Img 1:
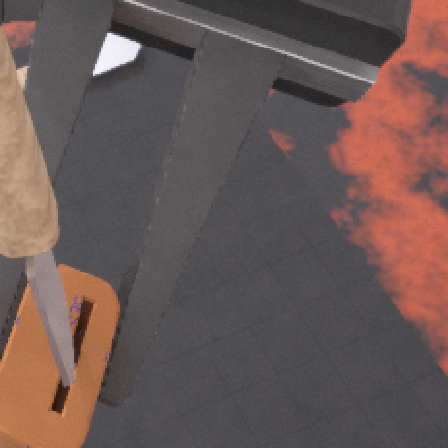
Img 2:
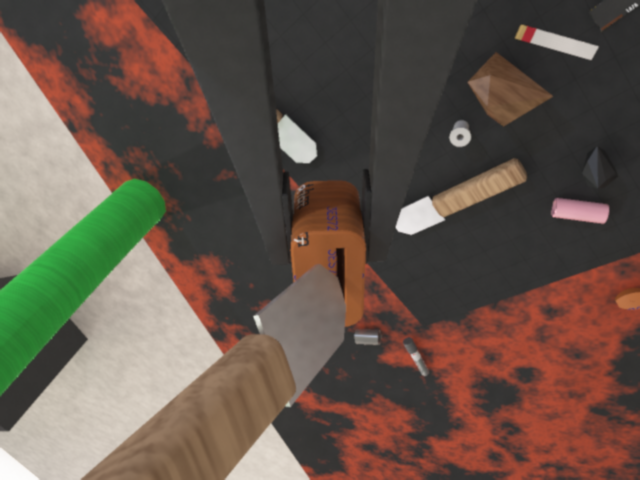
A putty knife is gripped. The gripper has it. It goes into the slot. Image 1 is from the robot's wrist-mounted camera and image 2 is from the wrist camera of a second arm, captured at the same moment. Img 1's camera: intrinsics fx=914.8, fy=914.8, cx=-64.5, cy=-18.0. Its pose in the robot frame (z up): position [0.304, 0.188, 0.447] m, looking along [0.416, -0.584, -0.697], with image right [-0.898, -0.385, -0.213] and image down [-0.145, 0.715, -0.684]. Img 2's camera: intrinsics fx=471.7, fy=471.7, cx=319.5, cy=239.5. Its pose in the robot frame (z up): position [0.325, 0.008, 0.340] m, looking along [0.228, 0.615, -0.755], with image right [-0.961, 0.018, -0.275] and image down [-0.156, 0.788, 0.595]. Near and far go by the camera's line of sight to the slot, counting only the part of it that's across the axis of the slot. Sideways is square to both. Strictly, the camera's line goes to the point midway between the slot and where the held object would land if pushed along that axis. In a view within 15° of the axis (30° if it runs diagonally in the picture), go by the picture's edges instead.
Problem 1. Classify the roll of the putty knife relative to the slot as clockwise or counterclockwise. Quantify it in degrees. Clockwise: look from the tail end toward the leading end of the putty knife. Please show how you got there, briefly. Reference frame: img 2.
Across its leading end, its midline runs from [336, 277] to [345, 306]
Matched to the slot, that would run from [341, 277] to [340, 305]
So it's rolled about 20° counterclockwise
Final answer: counterclockwise, 20°
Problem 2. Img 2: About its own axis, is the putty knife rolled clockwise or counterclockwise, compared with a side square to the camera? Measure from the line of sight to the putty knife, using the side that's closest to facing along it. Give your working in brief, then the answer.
Across its leading end, its midline runs from [336, 277] to [345, 306]
Square to the camera, that would run from [329, 280] to [352, 303]
So it's rolled about 35° clockwise
Final answer: clockwise
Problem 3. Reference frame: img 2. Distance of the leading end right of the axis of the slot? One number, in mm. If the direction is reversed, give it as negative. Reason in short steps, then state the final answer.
Leading end at [340, 291], slot at [340, 281]
Gap along the axis ≈ 2.3 mm
Pushed straight in, it lands at [340, 287]
Its miss has a component of 0.5 px left
Scale that way ≈ 3.1 px/mm
Offset = 0.5 / 3.1 = 0.2 mm
Final answer: -0.2
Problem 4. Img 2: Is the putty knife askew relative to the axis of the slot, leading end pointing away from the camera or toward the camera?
away
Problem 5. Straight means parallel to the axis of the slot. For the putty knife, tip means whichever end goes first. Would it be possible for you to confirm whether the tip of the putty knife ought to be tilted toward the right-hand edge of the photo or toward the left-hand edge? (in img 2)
It ought to be tilted toward the left-hand edge.
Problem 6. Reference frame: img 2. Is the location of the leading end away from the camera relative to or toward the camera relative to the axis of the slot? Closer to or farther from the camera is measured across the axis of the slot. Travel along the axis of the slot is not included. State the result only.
away
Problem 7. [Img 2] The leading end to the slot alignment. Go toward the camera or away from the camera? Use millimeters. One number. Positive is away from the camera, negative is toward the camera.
-2.3
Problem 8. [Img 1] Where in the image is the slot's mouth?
[73, 353]
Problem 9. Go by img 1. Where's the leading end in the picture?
[72, 360]
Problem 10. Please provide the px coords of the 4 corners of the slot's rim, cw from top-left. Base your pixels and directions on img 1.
[84, 298], [94, 302], [62, 414], [51, 409]
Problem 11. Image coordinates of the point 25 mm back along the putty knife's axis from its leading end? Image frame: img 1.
[46, 283]
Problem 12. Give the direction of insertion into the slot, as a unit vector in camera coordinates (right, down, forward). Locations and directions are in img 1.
[-0.05, 0.62, 0.79]
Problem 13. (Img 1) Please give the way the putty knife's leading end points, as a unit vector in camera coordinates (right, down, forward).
[0.29, 0.85, 0.44]
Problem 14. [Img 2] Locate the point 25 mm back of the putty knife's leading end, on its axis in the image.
[302, 331]
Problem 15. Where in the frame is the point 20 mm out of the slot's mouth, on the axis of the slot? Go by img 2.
[343, 329]
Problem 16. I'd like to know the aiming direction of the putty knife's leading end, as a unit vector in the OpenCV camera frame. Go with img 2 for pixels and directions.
[0.46, -0.34, 0.82]
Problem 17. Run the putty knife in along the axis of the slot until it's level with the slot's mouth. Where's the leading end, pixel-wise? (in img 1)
[70, 363]
